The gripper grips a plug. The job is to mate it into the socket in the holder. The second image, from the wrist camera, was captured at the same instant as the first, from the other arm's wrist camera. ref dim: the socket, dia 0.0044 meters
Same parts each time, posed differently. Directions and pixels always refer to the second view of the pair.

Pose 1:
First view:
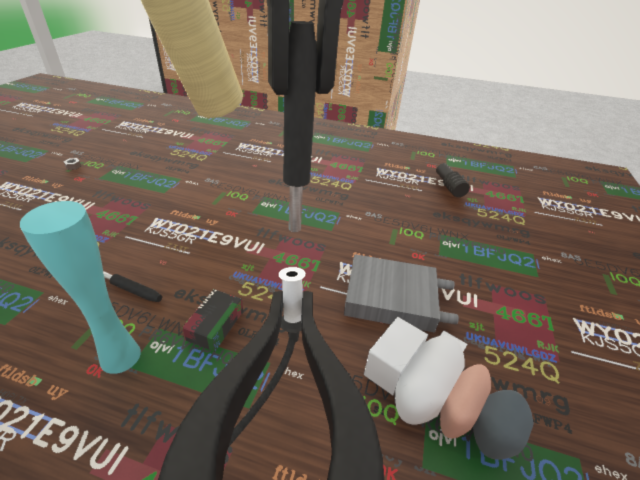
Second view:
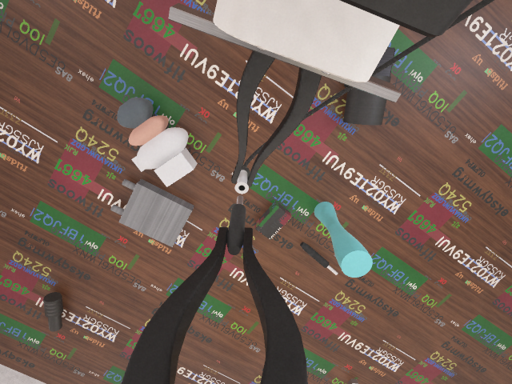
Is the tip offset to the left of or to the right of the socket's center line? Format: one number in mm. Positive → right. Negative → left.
-0.4
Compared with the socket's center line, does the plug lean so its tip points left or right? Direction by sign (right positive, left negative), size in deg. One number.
1
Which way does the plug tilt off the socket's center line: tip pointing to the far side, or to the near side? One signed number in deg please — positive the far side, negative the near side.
11
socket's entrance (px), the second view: [241, 188]
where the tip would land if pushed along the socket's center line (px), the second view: [241, 181]
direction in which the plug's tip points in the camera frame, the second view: [0.01, -0.37, 0.93]

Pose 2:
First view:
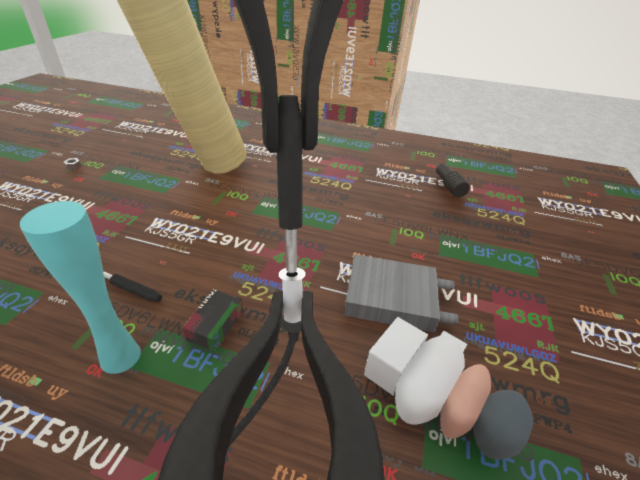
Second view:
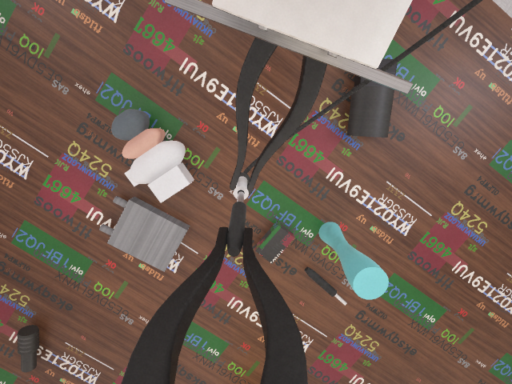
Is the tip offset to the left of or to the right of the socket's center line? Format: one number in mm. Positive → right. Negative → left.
0.1
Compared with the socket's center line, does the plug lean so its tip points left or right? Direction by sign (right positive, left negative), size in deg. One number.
1
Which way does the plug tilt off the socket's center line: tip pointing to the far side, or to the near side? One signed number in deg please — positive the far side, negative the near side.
0
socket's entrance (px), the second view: [241, 193]
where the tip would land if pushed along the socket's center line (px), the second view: [241, 193]
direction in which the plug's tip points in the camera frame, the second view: [0.02, -0.43, 0.90]

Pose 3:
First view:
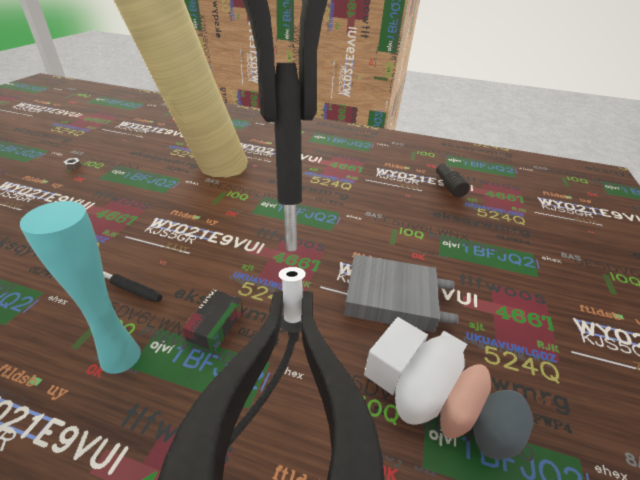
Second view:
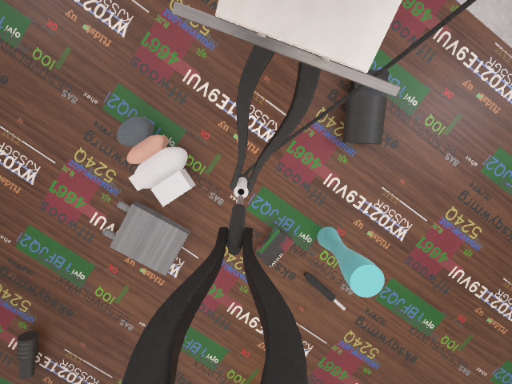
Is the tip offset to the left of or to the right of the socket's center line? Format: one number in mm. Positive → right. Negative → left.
0.0
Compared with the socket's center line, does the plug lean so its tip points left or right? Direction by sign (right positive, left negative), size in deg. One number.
0
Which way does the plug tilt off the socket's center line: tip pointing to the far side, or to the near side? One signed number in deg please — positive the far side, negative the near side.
0
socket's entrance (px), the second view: [241, 191]
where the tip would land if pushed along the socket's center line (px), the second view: [241, 191]
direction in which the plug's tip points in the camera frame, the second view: [0.01, -0.37, 0.93]
